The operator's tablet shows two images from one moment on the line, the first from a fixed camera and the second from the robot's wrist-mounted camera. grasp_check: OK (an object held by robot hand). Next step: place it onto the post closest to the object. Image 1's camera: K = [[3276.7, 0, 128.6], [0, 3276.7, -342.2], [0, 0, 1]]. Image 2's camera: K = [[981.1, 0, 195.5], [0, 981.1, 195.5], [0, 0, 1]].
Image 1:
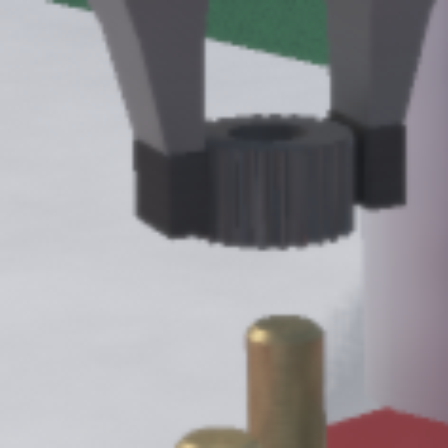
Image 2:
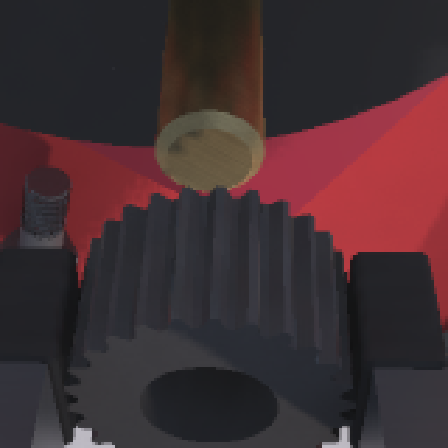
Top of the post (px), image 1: (284, 324)
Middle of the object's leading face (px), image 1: (270, 228)
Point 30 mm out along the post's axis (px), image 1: (280, 148)
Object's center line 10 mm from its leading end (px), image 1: (269, 169)
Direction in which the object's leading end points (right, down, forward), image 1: [0.02, 1.00, 0.08]
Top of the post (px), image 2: (209, 161)
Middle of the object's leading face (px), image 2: (215, 277)
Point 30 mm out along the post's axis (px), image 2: (200, 371)
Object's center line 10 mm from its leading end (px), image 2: (211, 353)
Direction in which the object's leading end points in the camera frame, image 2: [0.05, -0.72, 0.70]
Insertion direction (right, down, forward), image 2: [0.04, -0.71, 0.71]
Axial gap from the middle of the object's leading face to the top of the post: 16 mm
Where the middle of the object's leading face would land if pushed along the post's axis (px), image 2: (218, 175)
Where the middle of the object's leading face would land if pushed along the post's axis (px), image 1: (272, 321)
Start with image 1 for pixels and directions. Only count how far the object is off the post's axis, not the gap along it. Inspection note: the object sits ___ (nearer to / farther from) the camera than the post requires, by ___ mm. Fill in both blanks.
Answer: Farther from, 2 mm
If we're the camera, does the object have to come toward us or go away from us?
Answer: toward us
